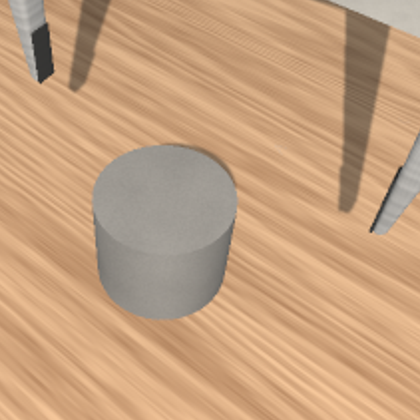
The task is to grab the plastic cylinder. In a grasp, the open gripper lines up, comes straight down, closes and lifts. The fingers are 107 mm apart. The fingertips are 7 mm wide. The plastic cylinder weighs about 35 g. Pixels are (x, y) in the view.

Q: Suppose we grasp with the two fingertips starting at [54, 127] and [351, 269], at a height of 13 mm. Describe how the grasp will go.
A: A finger catches its edge, and pushes it aside.
